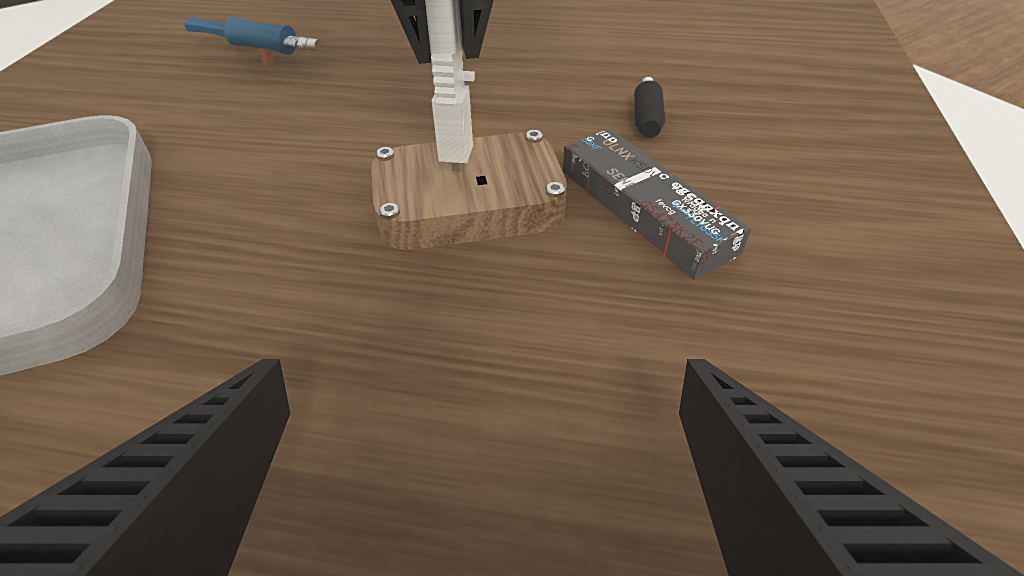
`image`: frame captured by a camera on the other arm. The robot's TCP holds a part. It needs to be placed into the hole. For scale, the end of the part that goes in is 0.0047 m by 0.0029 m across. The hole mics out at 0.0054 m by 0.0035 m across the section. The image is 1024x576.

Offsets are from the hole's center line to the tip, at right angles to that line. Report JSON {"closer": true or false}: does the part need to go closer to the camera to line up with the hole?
{"closer": true}

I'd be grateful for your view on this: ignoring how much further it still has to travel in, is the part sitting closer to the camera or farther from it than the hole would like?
farther

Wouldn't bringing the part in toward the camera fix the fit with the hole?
Yes

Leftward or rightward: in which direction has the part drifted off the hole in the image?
Leftward

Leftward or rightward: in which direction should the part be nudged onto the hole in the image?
Rightward
